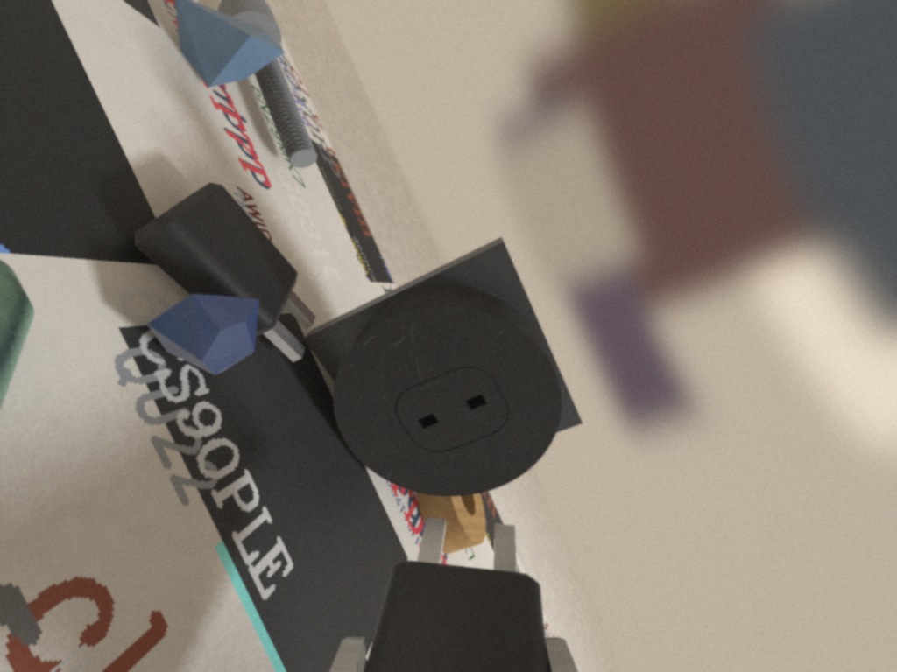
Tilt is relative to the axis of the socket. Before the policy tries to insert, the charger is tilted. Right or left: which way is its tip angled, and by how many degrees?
Right, 5 degrees

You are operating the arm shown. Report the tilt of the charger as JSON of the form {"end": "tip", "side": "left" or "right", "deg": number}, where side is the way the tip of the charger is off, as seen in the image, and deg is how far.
{"end": "tip", "side": "right", "deg": 5}

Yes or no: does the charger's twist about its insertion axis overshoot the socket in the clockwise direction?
Yes

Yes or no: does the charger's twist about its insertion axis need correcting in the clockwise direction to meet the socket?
No

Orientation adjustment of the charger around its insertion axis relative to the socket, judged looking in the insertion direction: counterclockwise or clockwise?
counterclockwise

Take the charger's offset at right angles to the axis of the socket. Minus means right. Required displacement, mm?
7.4 mm

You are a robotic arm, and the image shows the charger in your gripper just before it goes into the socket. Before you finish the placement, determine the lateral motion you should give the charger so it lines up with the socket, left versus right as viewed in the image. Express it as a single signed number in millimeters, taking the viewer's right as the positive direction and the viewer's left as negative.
-7.4 mm

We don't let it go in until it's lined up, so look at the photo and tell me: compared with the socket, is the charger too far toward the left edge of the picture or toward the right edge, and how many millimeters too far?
Toward the right edge, 7.4 mm

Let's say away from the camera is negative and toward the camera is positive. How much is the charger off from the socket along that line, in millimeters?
-13.2 mm
